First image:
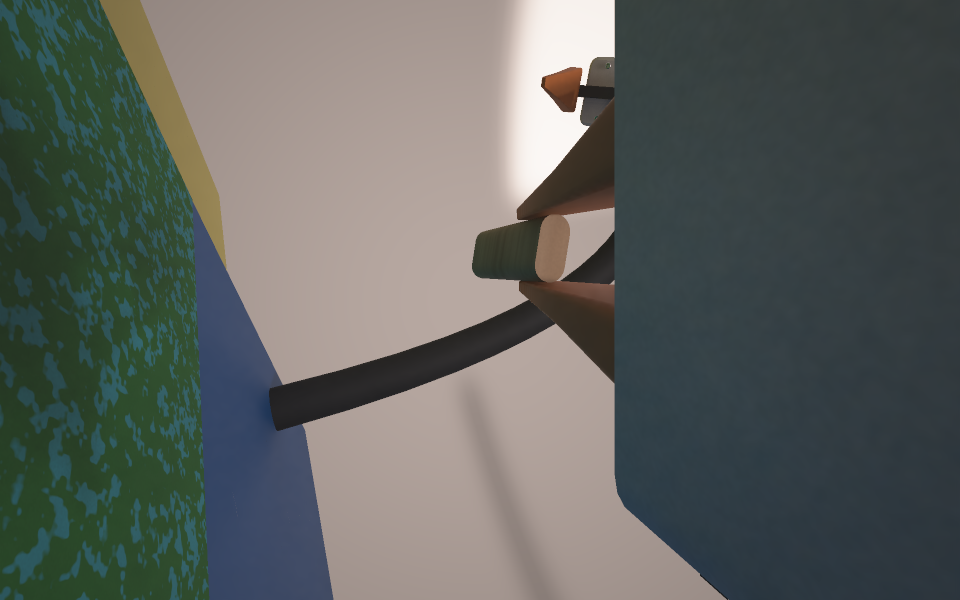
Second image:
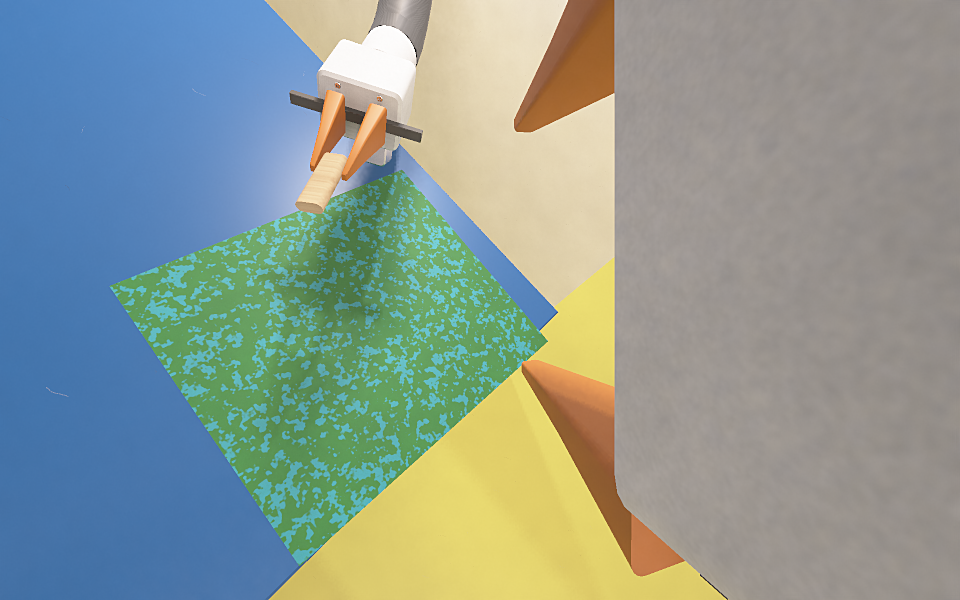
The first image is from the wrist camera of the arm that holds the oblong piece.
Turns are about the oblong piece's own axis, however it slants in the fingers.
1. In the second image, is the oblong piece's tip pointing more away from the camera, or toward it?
toward
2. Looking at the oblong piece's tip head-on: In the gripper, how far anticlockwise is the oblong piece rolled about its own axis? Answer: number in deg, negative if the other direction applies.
13
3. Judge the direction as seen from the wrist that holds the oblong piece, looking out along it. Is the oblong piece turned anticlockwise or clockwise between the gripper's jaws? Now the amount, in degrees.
13° clockwise
